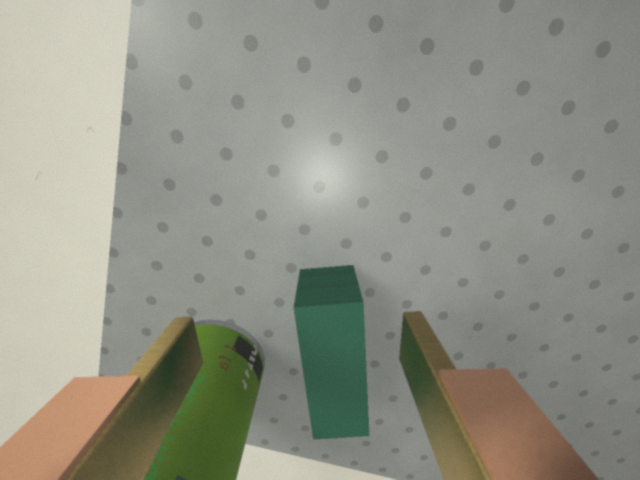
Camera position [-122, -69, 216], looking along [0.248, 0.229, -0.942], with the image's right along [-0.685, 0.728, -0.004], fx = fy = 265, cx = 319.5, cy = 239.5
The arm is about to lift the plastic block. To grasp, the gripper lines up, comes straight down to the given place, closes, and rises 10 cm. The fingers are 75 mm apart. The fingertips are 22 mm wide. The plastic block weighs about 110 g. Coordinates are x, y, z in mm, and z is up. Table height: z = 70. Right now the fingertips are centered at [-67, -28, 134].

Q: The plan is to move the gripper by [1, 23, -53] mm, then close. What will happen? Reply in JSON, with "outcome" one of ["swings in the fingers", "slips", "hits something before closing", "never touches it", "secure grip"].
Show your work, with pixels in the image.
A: Open fingertips: [270, 298] and [399, 295]
Their height above the table: 11 mm
Way in: clear.
The fingers overlap it by 29 mm from their tips.
Width at the pads: 32 mm
Once gripped, the pads press on it head-on.
Weight: about 110 g
Center of mass: [333, 350], 31 mm horizontally from the middle of where it's gripped
The pads can hold that.
Answer: {"outcome": "secure grip"}

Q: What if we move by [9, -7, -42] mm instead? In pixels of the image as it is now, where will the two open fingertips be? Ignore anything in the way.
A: [213, 286] and [355, 283]

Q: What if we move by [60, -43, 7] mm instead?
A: [6, 382] and [205, 378]

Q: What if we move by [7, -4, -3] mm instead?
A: [184, 336] and [375, 332]

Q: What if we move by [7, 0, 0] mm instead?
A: [189, 349] and [384, 345]
